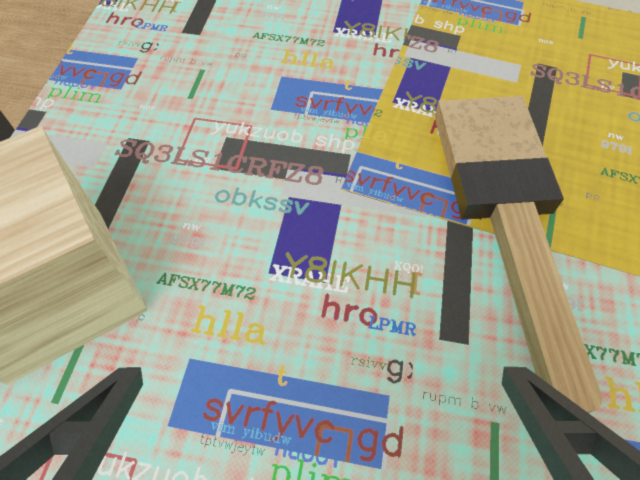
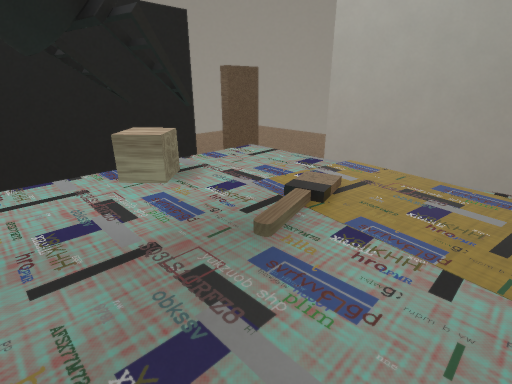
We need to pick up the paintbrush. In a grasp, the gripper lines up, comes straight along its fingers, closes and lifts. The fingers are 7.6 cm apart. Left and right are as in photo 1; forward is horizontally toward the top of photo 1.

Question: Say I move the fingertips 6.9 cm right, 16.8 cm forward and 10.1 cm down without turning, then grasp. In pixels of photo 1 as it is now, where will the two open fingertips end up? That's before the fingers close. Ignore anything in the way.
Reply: [377, 124] and [514, 124]

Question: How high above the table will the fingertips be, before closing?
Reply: 0.5 cm

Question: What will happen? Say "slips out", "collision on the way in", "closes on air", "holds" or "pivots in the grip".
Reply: collision on the way in

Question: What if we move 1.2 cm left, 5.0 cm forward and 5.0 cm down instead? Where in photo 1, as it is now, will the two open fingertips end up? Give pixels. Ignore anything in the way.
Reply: [177, 273] and [396, 273]

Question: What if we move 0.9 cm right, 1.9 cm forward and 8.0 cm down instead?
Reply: [241, 386] and [450, 385]

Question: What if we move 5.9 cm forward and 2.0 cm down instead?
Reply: [197, 200] and [446, 200]

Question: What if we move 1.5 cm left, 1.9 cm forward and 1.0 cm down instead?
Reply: [109, 310] and [415, 309]

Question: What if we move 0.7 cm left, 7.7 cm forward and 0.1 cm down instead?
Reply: [166, 112] and [427, 111]
